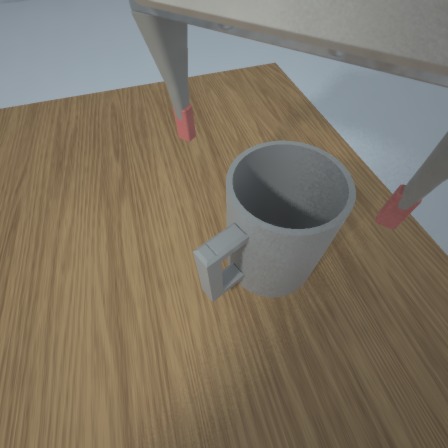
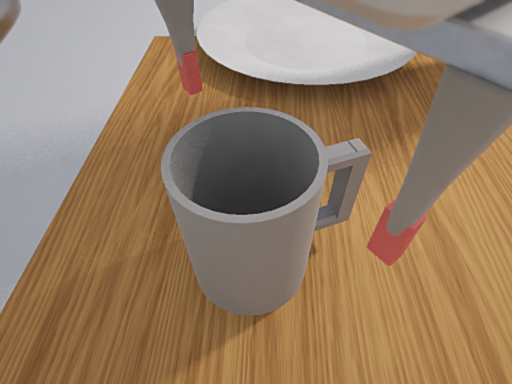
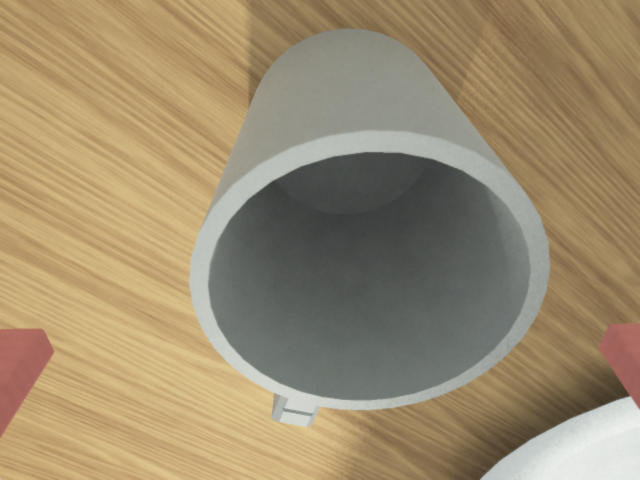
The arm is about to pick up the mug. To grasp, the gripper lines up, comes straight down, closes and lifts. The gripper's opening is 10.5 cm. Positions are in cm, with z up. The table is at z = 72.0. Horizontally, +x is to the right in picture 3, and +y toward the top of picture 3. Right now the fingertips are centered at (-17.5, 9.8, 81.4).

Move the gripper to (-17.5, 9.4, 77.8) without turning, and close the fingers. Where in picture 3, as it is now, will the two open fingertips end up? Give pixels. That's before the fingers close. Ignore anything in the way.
(123, 250) and (524, 246)

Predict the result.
It's held firmly, and lifts cleanly.
